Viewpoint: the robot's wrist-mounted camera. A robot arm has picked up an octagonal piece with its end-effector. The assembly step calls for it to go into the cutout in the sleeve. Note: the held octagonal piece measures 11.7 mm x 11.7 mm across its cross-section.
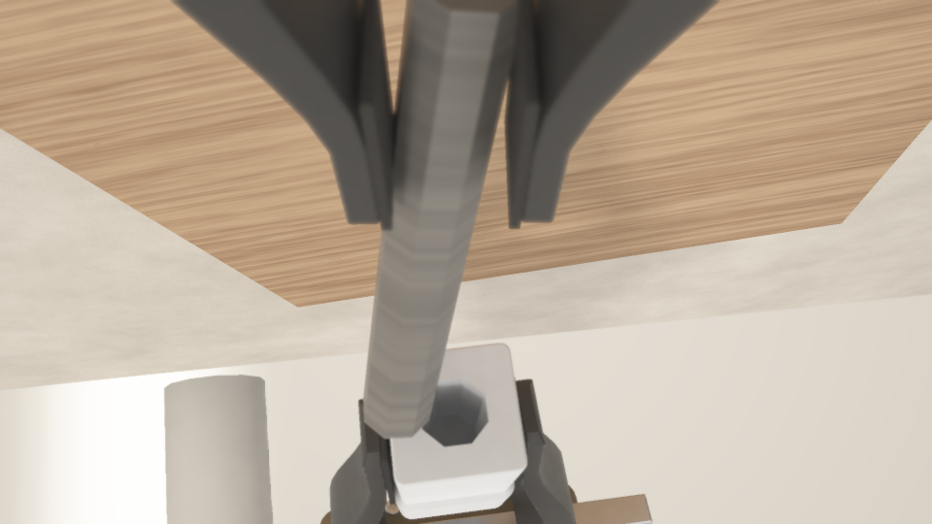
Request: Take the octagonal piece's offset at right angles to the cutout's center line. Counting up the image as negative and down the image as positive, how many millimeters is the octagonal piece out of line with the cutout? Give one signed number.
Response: +1 mm
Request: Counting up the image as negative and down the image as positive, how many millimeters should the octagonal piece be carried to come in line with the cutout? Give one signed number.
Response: -1 mm
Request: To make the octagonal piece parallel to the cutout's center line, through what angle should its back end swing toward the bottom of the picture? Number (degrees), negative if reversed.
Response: 20
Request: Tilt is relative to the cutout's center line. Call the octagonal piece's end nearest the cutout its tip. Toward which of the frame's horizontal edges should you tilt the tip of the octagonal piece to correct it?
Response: Toward the top edge
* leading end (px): (396, 409)
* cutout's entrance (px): (454, 411)
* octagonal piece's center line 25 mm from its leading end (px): (409, 328)
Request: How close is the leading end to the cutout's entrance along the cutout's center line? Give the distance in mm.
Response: Unclear when looking along the axis: probably 0 to 10 mm. A look from the side would help.
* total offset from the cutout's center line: 11 mm
